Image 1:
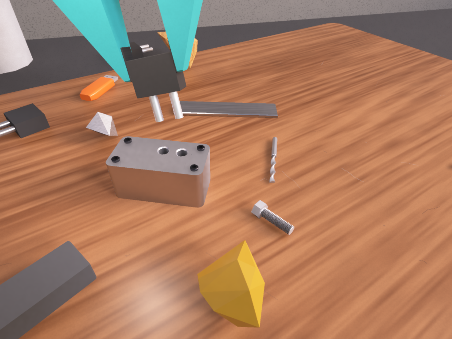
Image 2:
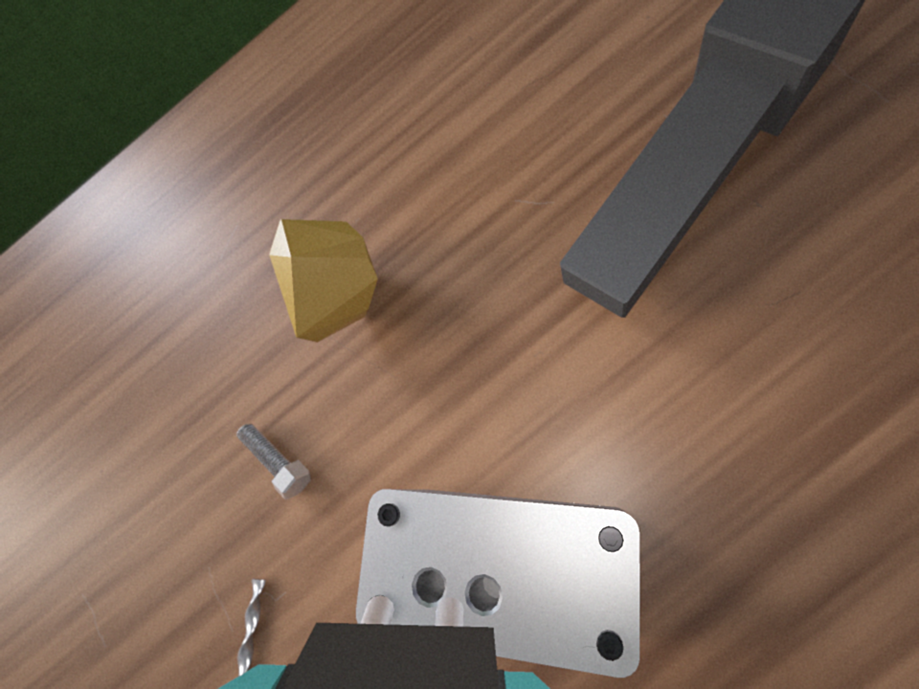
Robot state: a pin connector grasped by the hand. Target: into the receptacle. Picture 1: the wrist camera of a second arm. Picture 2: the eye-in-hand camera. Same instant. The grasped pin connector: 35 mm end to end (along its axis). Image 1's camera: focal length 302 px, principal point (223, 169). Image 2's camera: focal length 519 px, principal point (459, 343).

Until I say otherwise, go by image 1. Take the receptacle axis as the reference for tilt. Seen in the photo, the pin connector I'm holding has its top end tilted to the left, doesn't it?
Yes

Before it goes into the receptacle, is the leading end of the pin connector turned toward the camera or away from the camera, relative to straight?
toward

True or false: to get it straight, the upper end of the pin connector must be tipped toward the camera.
True

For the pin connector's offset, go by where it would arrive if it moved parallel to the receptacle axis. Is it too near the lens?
Yes

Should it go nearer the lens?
No
